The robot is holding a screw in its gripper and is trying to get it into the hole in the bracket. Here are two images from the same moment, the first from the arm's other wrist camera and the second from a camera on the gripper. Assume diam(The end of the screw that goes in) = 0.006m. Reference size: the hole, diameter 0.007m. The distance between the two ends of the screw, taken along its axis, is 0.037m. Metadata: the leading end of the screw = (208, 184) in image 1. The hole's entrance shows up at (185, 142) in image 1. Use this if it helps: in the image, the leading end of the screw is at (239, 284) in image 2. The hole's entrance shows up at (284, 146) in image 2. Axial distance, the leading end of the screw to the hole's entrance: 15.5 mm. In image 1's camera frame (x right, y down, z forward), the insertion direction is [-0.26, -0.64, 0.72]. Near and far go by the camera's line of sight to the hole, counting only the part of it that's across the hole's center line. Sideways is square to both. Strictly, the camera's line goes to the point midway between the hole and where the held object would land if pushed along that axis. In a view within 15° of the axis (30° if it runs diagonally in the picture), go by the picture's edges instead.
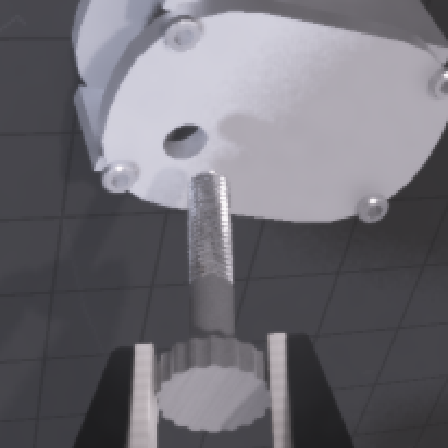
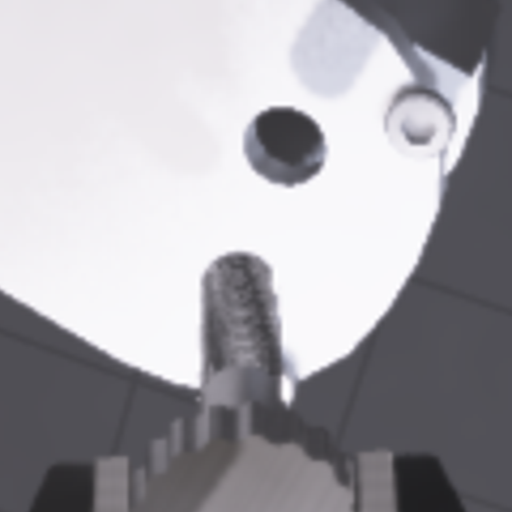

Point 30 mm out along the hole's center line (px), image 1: (238, 281)
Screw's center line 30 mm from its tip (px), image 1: (212, 352)
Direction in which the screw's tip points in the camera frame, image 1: [-0.02, -0.68, 0.73]
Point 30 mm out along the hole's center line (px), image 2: (191, 305)
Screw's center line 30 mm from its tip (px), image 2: (243, 479)
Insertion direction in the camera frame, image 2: [0.24, -0.23, 0.94]
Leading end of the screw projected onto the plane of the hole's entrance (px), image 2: (283, 204)
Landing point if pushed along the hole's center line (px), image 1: (182, 117)

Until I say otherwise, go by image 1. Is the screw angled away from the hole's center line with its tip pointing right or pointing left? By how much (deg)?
Right, 13.8°

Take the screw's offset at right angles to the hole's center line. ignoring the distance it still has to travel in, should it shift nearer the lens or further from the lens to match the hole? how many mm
further from the lens, 5.0 mm
